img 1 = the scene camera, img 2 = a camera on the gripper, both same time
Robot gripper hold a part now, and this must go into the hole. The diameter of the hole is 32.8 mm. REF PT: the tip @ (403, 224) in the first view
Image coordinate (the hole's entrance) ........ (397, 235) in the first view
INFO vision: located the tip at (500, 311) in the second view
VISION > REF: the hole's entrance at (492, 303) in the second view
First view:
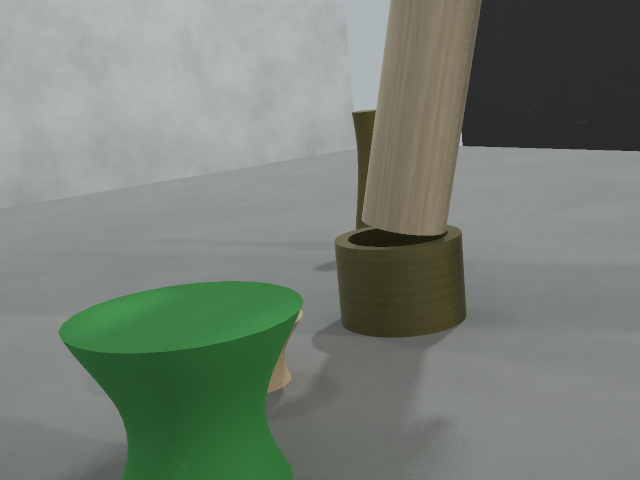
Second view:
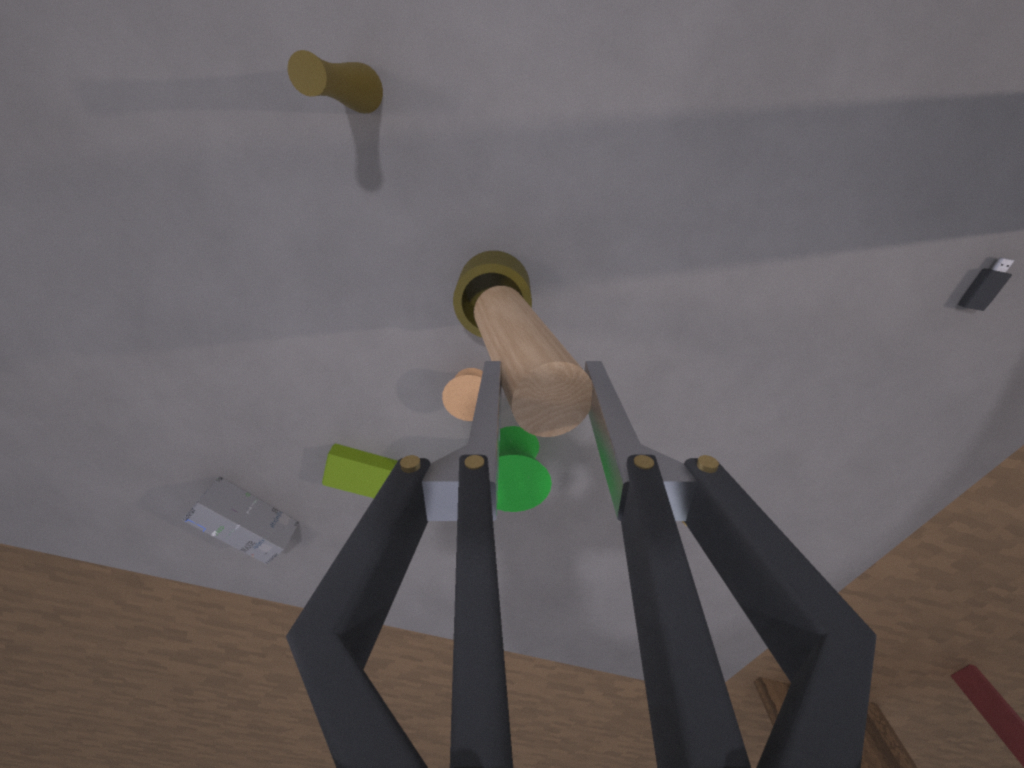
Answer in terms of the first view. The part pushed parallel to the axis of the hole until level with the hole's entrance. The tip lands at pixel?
(404, 237)

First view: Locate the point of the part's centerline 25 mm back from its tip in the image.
(414, 147)

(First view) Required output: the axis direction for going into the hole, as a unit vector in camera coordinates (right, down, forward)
[0.09, 0.98, 0.20]

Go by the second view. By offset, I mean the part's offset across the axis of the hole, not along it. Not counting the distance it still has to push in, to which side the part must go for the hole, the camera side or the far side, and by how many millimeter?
To the camera side, 2.6 mm.

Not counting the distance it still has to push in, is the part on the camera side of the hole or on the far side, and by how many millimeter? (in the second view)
On the far side, 2.6 mm.

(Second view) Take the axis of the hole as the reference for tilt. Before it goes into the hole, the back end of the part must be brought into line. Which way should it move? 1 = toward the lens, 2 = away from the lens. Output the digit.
2

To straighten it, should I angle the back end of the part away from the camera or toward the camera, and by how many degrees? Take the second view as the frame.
Away from the camera, 5 degrees

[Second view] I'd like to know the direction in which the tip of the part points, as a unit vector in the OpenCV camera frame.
[-0.20, -0.43, 0.88]

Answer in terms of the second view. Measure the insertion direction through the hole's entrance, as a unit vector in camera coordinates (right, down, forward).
[0.00, -0.51, 0.86]

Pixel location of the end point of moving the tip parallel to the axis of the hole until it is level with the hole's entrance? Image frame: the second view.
(500, 308)

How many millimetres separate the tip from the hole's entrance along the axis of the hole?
4.4 mm

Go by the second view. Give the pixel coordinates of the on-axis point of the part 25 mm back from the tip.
(509, 327)

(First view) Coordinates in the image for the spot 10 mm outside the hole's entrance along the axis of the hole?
(395, 205)

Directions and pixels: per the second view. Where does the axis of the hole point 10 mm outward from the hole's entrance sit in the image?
(491, 310)

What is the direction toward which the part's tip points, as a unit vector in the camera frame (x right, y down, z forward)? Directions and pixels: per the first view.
[-0.12, 0.96, 0.24]

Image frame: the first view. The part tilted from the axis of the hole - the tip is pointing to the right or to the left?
Left

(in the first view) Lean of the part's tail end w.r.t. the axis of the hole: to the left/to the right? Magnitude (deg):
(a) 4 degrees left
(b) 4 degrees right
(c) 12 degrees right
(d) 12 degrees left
c
